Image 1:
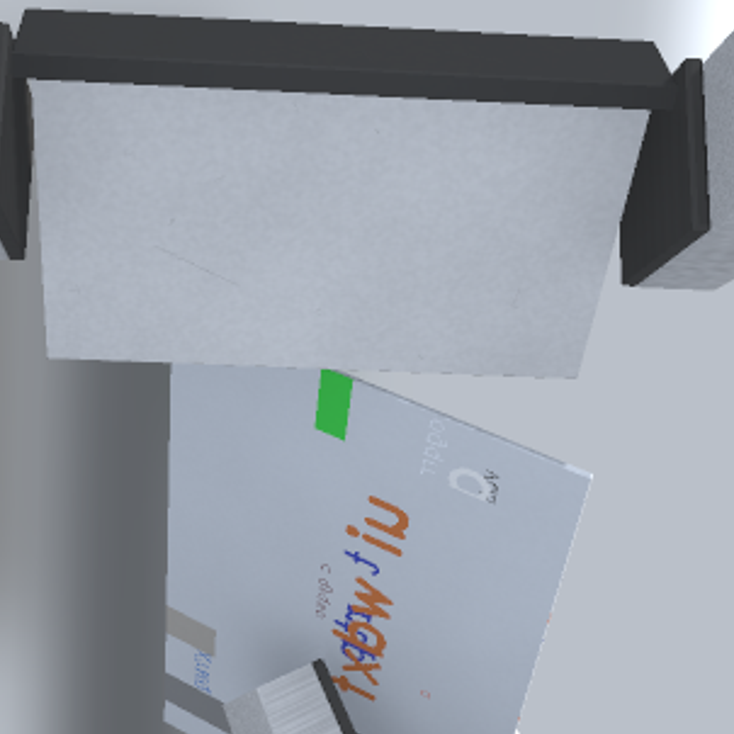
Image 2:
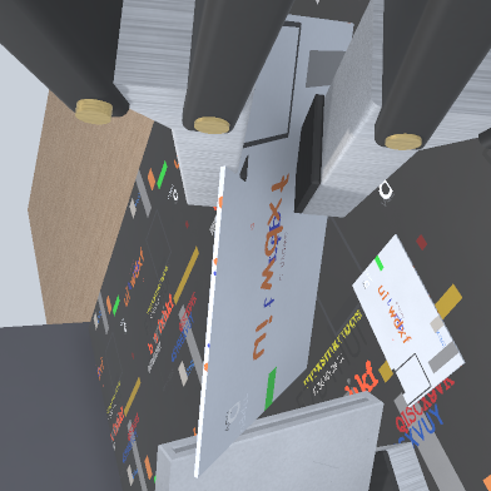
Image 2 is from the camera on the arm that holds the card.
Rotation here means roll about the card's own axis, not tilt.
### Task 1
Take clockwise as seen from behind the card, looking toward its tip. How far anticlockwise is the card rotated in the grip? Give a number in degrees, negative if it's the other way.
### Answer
-29.6
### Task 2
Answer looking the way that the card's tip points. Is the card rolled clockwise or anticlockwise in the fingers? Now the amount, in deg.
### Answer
Clockwise, 29.6°
